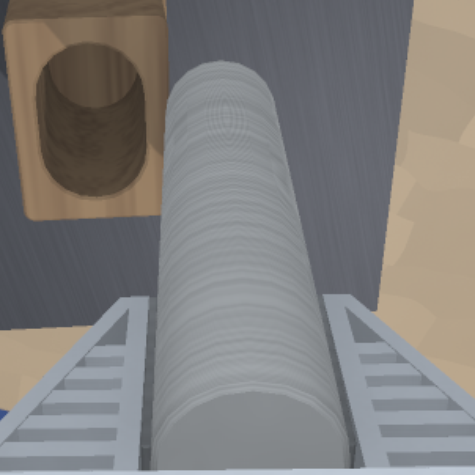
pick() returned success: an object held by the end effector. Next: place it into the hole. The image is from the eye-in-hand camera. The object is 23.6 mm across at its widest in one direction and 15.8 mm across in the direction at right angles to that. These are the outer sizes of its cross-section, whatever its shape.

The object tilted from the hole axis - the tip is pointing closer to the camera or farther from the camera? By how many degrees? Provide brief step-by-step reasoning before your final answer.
Tip at (220, 140)
50 mm back along its center line: (234, 316)
If it were straight, that would be at (269, 326)
The difference has a component of 13.5 px closer to the camera
At about 7.95 px/mm, that's 13.5 / 7.95 = 1.7 mm
Its back end leans asin(1.7 / 50) = 2° that way, so its tip points farther from the camera
So: Farther, 2 deg

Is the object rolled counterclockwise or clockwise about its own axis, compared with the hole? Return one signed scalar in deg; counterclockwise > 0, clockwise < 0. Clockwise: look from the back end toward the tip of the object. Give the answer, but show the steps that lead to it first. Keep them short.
Across its tip, its midline runs from (169, 141) to (270, 140)
Matched to the hole, that would run from (169, 141) to (270, 140)
So it's rolled about 0°
So: 0

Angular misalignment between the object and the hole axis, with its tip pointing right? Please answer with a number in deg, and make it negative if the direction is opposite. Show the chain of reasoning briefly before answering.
Tip at (220, 140)
50 mm back along its center line: (234, 316)
If it were straight, that would be at (269, 326)
The difference has a component of 34.0 px left
At about 9.48 px/mm, that's 34.0 / 9.48 = 3.6 mm
Its back end leans asin(3.6 / 50) = 4° that way, so its tip points right
So: +4
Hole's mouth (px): (92, 125)
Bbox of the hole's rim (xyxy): [35, 45, 146, 197]
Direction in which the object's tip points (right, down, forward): [-0.01, -0.57, 0.82]
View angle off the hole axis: 22 deg

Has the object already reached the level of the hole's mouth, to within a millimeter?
No
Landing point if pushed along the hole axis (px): (214, 120)
